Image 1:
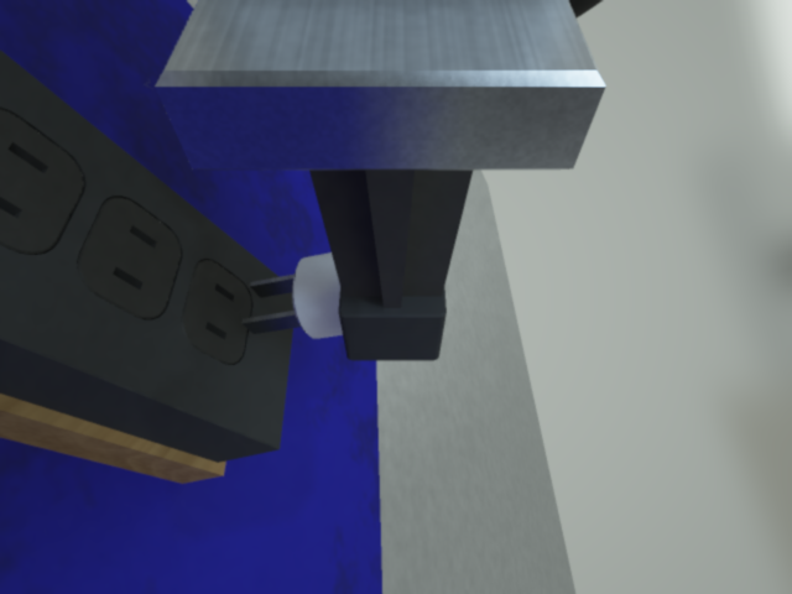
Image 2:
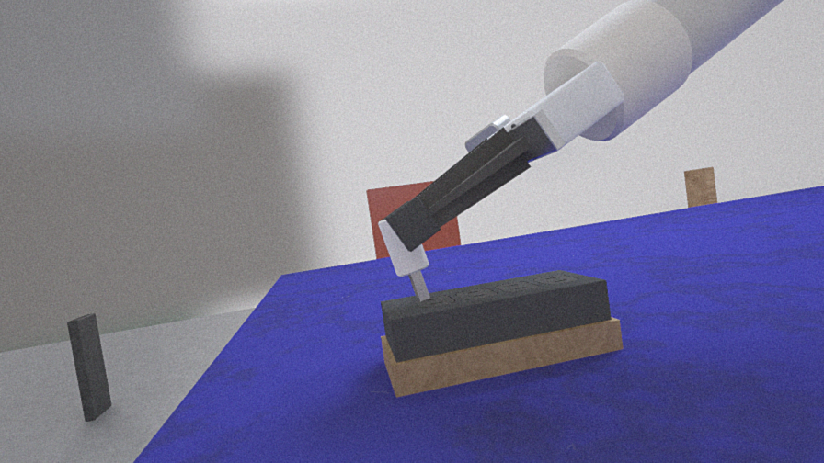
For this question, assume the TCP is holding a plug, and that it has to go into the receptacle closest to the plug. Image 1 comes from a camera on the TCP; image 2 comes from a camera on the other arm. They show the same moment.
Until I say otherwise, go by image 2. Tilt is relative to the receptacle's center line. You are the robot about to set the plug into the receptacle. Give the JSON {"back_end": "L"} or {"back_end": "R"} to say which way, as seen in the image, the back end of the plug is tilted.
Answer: {"back_end": "L"}

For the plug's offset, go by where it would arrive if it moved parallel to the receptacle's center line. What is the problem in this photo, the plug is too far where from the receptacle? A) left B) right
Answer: A

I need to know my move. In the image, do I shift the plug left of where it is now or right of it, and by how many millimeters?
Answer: Right of it, 6 mm

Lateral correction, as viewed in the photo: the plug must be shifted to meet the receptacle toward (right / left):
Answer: Right

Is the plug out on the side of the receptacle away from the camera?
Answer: No

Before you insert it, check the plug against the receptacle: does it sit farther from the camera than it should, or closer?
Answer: Closer

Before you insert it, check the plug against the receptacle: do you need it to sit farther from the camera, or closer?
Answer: Farther
